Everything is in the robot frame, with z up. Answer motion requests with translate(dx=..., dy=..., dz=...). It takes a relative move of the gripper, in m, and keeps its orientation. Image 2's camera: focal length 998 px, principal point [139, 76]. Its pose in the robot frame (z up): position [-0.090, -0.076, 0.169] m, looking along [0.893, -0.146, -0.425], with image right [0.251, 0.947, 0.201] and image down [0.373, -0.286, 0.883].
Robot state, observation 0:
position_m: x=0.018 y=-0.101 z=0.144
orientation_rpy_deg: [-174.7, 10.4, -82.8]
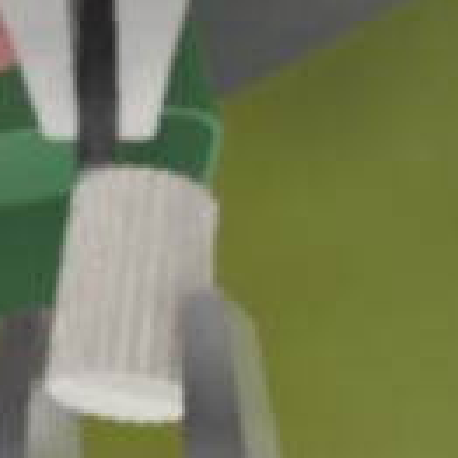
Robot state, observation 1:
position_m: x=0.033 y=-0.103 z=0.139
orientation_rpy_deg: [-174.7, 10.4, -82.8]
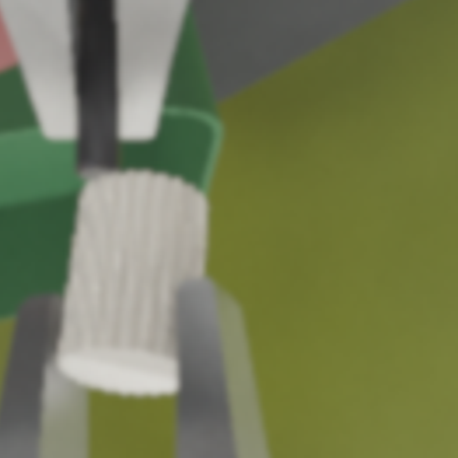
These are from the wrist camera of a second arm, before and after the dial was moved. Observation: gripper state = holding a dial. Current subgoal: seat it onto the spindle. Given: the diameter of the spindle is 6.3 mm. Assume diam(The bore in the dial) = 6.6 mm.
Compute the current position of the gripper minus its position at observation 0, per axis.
x=0.015 y=-0.002 z=-0.005
